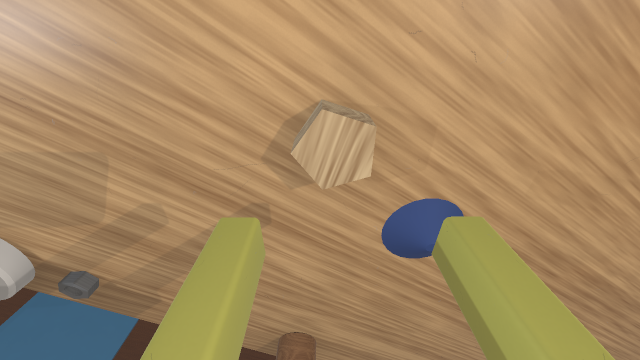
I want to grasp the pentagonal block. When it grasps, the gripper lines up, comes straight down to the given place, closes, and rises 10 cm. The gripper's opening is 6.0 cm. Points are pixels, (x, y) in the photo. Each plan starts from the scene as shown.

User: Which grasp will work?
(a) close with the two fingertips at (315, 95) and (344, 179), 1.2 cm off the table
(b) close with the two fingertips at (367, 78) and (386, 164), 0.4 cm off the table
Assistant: (a)

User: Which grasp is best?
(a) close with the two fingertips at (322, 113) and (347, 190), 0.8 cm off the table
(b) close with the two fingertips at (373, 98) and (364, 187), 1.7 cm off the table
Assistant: (b)

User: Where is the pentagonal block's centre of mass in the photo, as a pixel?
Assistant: (335, 145)

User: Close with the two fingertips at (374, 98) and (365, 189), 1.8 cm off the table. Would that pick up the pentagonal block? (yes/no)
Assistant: yes

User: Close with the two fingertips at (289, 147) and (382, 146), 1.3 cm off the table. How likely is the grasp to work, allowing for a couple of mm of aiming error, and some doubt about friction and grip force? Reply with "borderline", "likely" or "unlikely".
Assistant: likely

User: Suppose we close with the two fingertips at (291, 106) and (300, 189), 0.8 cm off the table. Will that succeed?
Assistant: No
